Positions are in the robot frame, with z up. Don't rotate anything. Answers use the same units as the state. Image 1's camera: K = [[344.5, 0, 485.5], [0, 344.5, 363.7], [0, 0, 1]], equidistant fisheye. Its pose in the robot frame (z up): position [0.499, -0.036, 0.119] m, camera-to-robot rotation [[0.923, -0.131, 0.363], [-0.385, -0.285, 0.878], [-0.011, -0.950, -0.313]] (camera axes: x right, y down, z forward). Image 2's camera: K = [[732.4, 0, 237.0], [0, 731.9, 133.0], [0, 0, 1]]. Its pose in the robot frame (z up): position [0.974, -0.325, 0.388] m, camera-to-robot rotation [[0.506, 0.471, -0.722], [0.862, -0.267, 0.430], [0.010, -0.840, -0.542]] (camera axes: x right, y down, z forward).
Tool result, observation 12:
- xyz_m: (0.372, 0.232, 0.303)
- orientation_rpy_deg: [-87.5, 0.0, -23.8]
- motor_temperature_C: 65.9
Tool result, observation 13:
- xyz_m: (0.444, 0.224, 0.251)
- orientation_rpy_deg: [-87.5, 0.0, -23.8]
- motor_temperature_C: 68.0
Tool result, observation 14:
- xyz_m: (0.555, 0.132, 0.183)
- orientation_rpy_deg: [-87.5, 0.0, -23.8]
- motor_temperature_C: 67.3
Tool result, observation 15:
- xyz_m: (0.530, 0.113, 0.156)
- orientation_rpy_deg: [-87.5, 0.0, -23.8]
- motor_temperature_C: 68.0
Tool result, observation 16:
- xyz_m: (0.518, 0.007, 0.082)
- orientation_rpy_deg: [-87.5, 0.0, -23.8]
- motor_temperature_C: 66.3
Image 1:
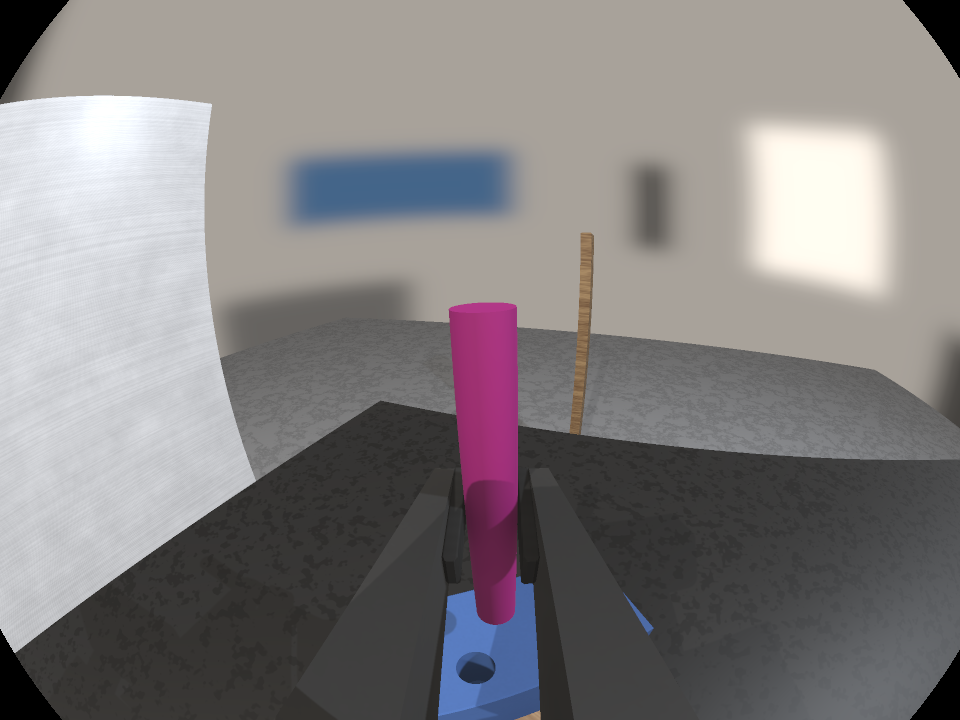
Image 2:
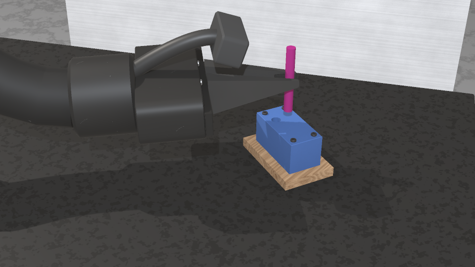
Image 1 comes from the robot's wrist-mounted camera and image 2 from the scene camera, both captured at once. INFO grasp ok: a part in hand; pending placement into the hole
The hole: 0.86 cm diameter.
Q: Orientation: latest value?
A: [-87.5, 0.0, -23.8]
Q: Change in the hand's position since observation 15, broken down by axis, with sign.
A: (-0.012, -0.106, -0.074)
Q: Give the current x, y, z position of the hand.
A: (0.518, 0.007, 0.082)
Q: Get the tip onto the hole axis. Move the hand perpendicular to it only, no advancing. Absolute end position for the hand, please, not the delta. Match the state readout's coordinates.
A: (0.510, 0.000, 0.082)
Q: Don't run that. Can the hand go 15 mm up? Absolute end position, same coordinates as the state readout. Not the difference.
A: (0.518, 0.007, 0.097)
